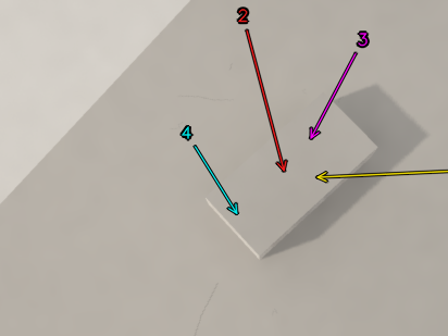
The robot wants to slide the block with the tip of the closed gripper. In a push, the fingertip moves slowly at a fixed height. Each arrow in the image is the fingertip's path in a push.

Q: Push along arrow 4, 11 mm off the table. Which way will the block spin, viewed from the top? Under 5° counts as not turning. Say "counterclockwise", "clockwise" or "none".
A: counterclockwise

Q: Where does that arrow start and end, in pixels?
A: From (195, 146) to (236, 213)
